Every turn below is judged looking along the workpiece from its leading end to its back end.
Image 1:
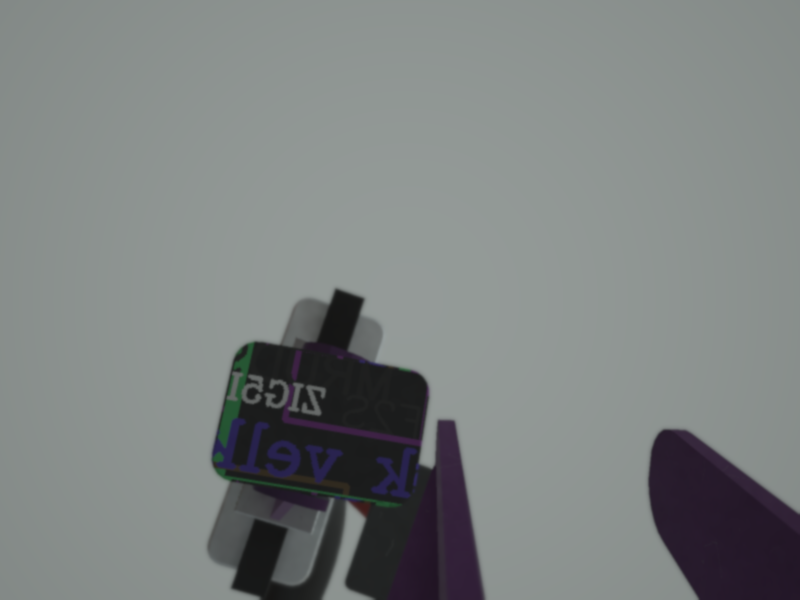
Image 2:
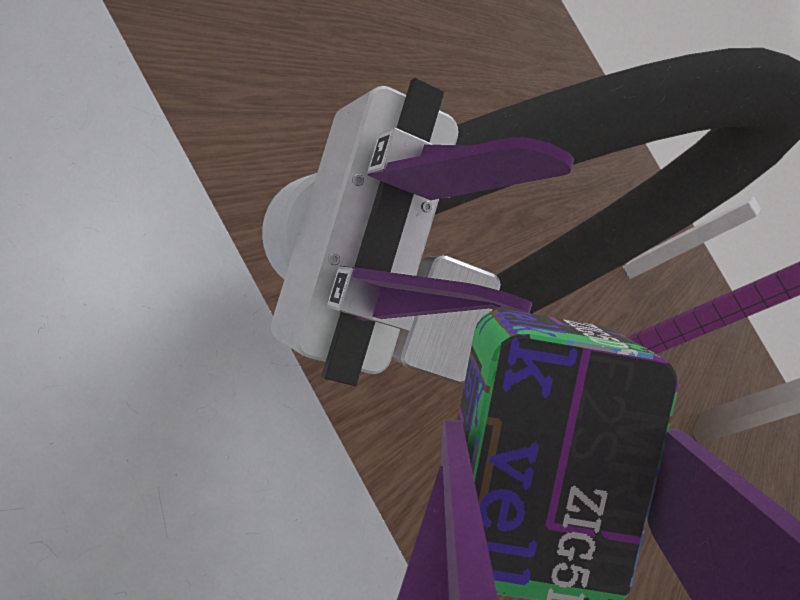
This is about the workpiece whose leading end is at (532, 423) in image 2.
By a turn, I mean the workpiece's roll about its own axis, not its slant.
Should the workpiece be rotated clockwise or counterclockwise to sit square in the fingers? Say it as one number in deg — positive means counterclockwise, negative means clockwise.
-8
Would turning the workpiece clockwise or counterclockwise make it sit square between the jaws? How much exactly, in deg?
clockwise, 8°
